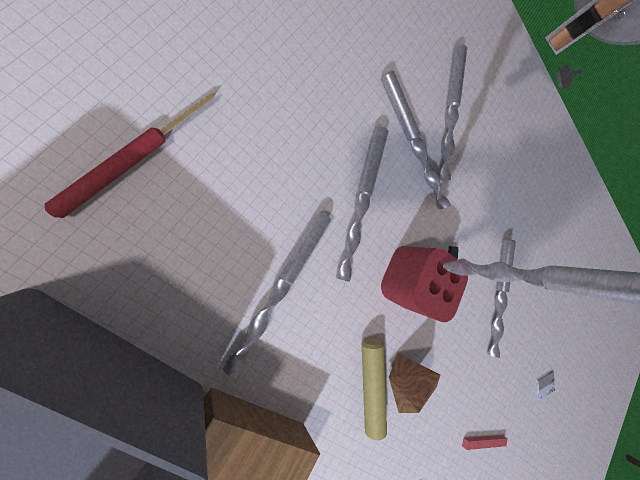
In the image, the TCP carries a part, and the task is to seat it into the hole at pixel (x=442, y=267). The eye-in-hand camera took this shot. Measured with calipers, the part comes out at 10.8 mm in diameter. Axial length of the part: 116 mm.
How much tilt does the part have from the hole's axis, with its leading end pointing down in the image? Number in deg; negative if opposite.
0

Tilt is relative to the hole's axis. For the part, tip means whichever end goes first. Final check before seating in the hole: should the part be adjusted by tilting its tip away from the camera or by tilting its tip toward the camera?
It should be adjusted by tilting its tip 12° toward the camera.

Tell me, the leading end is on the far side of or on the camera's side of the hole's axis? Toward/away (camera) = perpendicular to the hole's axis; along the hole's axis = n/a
camera's side
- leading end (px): x=449, y=265
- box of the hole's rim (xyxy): [437, 259, 448, 275]
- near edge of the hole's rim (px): x=437, y=266
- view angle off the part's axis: 38°
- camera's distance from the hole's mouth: 21.3 cm
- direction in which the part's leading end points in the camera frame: [-0.22, 0.01, 0.98]
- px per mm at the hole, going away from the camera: 1.0
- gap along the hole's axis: 0.0103 m
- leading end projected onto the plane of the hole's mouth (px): x=437, y=263
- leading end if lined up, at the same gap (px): x=455, y=269
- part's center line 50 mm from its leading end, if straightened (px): x=534, y=276
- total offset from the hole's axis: 0.0061 m
